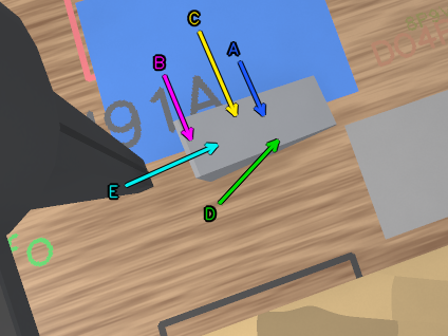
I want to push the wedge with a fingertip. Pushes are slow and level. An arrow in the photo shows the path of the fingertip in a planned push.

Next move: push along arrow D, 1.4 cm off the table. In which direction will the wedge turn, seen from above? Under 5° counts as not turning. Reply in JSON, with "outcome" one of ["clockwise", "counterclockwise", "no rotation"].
{"outcome": "counterclockwise"}
